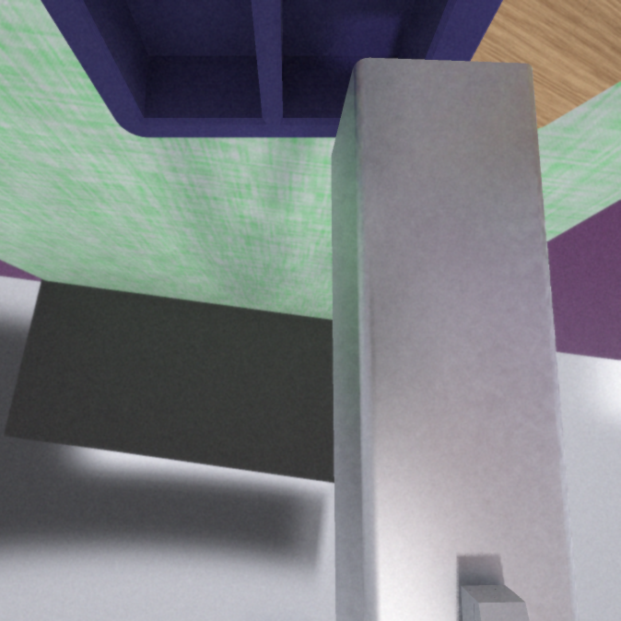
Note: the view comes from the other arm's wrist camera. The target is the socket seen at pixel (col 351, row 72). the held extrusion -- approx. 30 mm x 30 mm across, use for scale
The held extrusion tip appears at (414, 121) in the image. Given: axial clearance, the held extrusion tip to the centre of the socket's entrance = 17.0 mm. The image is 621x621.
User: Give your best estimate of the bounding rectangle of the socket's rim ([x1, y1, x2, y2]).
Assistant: [280, 3, 449, 121]
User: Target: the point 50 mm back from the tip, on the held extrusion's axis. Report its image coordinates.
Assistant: (425, 373)
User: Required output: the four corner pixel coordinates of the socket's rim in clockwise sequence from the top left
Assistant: (280, 3), (449, 3), (401, 121), (282, 121)
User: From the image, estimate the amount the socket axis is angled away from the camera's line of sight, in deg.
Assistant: 47 degrees
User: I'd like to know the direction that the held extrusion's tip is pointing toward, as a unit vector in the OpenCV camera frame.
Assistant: [0.00, -0.99, 0.13]
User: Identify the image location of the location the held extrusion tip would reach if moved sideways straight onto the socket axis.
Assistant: (353, 142)
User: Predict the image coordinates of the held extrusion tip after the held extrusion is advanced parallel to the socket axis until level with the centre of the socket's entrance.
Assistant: (410, 48)
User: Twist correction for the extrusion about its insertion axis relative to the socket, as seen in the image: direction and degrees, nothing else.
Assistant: counterclockwise 2°
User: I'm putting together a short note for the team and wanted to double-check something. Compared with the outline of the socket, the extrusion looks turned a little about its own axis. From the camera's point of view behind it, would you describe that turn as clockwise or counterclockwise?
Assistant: Clockwise
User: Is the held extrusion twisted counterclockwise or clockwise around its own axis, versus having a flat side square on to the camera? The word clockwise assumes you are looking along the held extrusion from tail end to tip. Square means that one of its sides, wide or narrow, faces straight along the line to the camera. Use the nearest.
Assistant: clockwise
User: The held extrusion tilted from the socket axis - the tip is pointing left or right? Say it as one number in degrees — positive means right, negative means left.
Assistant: +1
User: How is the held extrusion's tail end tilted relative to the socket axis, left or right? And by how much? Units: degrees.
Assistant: left, 1 degree
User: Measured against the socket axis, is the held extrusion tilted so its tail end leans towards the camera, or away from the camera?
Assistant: away
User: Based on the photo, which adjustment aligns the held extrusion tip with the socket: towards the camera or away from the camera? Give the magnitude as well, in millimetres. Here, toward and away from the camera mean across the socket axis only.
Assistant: away, 3.1 mm
